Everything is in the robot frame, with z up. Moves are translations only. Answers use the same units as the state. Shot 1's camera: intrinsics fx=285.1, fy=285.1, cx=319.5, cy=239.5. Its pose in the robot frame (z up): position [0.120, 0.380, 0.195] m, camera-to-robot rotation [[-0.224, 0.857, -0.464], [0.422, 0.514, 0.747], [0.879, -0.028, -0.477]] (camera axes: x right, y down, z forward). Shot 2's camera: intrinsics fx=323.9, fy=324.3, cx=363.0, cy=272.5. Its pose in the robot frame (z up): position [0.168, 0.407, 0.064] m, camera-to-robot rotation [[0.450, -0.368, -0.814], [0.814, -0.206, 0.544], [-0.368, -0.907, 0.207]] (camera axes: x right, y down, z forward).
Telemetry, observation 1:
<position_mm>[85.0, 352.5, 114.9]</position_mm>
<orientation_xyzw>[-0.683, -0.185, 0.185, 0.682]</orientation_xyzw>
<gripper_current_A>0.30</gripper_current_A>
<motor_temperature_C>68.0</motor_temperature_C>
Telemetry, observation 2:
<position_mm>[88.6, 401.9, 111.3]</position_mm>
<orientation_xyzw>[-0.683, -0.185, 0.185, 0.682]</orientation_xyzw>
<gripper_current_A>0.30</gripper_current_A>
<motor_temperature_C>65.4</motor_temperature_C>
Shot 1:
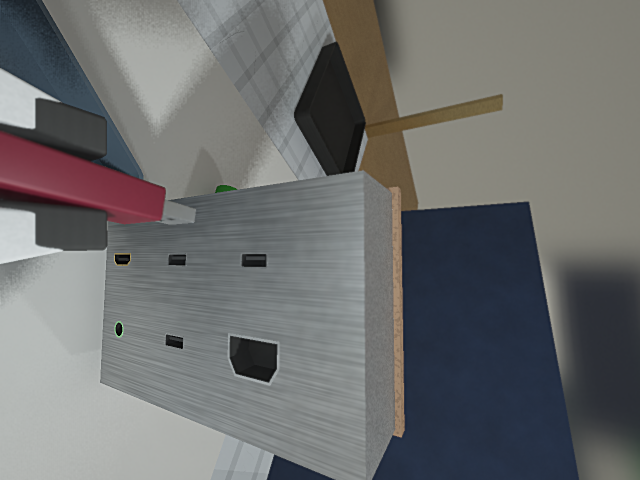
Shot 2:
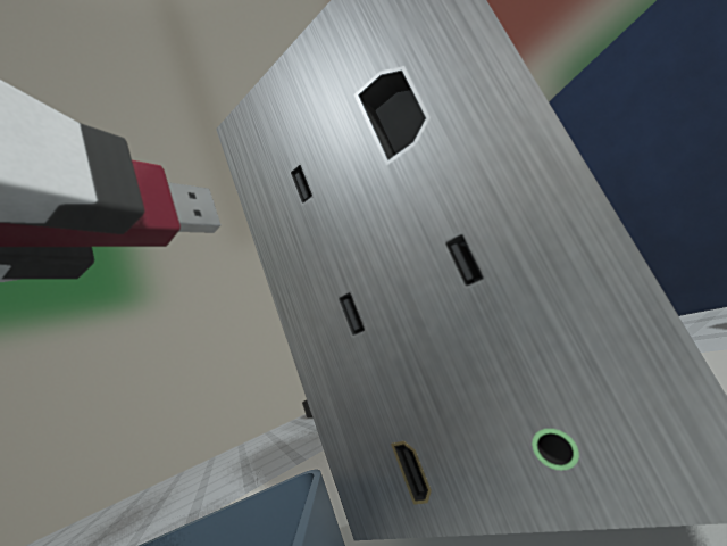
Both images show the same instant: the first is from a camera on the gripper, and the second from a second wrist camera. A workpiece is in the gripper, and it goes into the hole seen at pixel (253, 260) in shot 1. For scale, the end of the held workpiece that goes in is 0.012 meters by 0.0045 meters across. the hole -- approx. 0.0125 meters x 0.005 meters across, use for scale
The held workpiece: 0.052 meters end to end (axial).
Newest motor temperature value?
65.4 C
